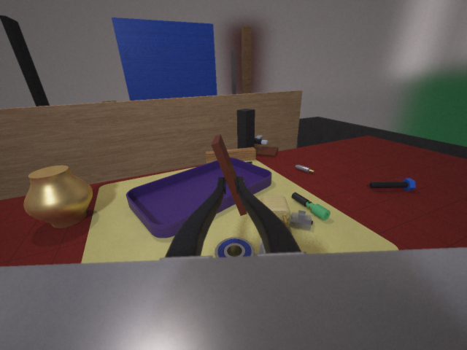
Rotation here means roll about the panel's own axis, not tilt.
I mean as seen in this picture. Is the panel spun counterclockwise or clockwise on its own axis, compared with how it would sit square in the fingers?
counterclockwise
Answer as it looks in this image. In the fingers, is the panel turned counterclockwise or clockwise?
counterclockwise
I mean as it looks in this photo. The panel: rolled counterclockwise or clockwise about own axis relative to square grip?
counterclockwise
